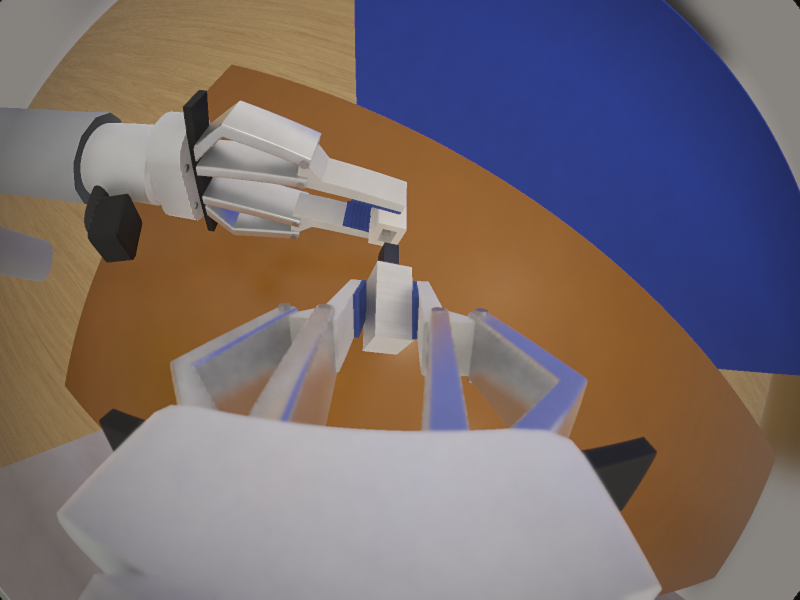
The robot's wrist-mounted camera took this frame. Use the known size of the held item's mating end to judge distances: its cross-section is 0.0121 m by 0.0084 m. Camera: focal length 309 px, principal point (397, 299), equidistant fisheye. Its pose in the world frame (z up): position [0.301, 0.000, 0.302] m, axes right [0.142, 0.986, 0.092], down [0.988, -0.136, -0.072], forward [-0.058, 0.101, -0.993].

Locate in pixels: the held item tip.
(388, 249)
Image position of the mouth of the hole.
(386, 236)
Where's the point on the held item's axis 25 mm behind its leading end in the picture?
(387, 287)
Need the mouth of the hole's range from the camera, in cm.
18.6 cm
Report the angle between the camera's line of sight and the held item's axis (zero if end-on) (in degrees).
53.8°
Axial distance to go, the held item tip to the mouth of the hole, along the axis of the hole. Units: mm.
11.1 mm
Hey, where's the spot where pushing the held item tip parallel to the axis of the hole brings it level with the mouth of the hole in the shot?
(388, 233)
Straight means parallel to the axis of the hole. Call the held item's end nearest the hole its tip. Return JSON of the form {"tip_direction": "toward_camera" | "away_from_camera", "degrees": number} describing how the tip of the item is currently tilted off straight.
{"tip_direction": "away_from_camera", "degrees": 2.6}
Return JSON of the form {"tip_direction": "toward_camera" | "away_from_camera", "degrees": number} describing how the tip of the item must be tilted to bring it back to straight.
{"tip_direction": "toward_camera", "degrees": 2.6}
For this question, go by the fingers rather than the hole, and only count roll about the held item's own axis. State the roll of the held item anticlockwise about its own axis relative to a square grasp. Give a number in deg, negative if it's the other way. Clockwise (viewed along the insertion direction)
-19.5
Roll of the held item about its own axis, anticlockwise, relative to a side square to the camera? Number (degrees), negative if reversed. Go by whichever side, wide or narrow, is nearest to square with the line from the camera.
-17.3
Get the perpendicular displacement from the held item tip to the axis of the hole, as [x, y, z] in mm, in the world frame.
[0.7, -1.2, -2.7]
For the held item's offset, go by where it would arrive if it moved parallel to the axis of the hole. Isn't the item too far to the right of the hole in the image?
Yes
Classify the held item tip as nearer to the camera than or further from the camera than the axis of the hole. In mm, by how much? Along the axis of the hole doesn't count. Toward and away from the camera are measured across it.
Nearer, 2.8 mm
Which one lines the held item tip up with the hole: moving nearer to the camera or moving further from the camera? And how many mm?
Further, 2.8 mm
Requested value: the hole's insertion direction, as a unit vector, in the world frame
[-0.92, 0.18, -0.34]
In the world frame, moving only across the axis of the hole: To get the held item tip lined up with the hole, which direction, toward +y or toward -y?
-y
